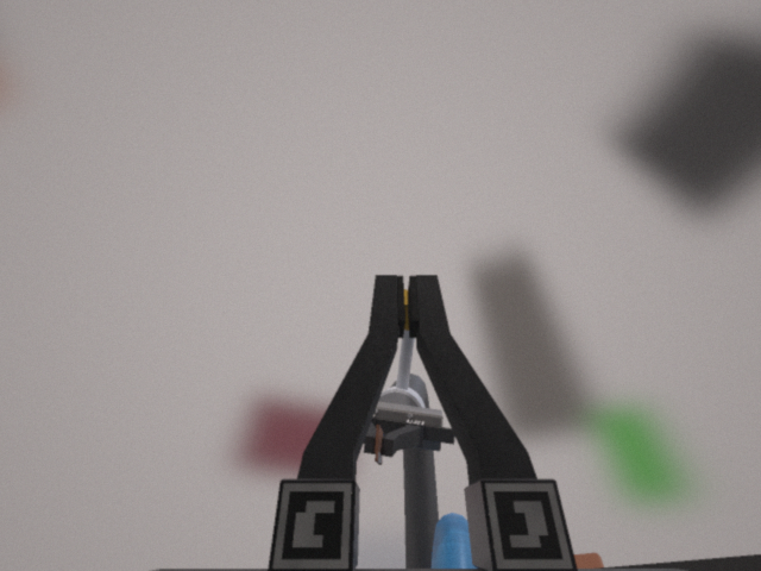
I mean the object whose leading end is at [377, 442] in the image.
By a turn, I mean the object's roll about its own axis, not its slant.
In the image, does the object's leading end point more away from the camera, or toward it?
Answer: Toward

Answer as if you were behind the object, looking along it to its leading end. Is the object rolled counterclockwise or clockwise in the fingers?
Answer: Clockwise
